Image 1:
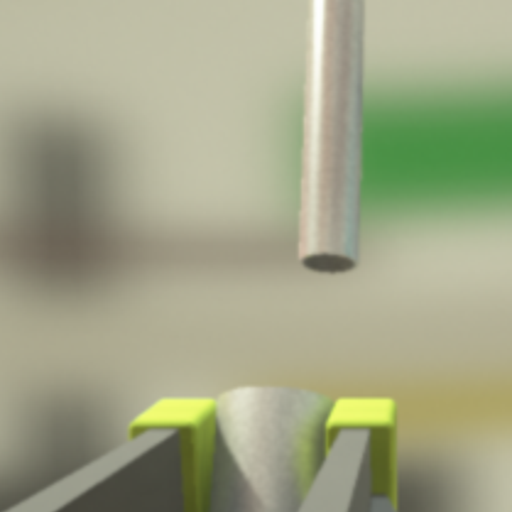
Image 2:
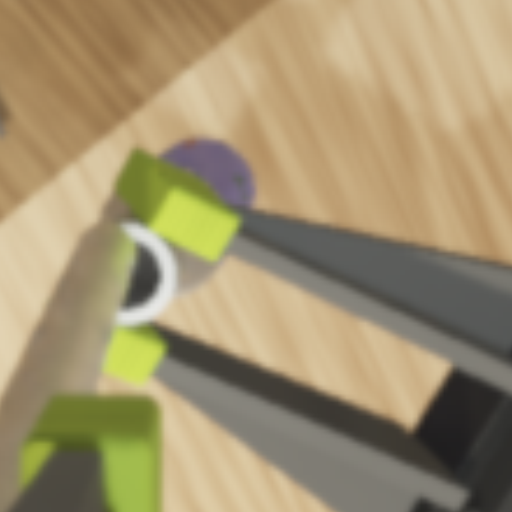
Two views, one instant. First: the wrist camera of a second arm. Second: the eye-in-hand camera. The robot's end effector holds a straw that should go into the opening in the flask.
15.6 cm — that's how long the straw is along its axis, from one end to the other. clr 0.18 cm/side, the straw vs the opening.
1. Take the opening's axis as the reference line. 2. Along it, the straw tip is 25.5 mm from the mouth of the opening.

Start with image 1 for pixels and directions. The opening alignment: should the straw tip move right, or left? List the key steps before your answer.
Tip at [328, 263], opening at [276, 404]
Gap along the axis ≈ 25.5 mm
Pushed straight in, it lands at [324, 410]
Its miss has a component of 47.3 px right
Scale that way ≈ 6.42 px/mm
Offset = 47.3 / 6.42 = 7.4 mm
Answer: left

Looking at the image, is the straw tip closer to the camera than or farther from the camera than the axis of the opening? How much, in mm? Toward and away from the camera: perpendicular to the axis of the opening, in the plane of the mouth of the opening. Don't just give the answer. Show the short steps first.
Tip at [328, 263], opening at [276, 404]
Gap along the axis ≈ 25.5 mm
Pushed straight in, it lands at [324, 410]
Its miss has a component of 4.4 px farther from the camera
Scale that way ≈ 1.78 px/mm
Offset = 4.4 / 1.78 = 2.5 mm
Answer: farther, 2.5 mm

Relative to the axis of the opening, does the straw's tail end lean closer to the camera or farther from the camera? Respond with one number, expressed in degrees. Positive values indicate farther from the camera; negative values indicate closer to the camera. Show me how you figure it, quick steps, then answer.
Tip at [328, 263]
30 mm back along its center line: [334, 99]
If it were straight, that would be at [333, 107]
The difference has a component of 9.1 px closer to the camera
At about 3.43 px/mm, that's 9.1 / 3.43 = 2.7 mm
Its tail end leans asin(2.7 / 30) = 5° that way, so its tip points farther from the camera
Answer: -5
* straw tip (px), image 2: [106, 251]
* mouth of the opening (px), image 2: [125, 274]
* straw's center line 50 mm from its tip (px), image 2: [81, 314]
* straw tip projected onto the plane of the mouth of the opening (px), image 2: [127, 231]

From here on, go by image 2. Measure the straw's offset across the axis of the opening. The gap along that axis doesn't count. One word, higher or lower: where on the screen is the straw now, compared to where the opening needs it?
higher

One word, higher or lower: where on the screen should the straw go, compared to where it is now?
lower

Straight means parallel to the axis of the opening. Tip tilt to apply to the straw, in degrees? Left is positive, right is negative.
-5°

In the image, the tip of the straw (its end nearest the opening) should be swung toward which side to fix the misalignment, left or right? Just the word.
right
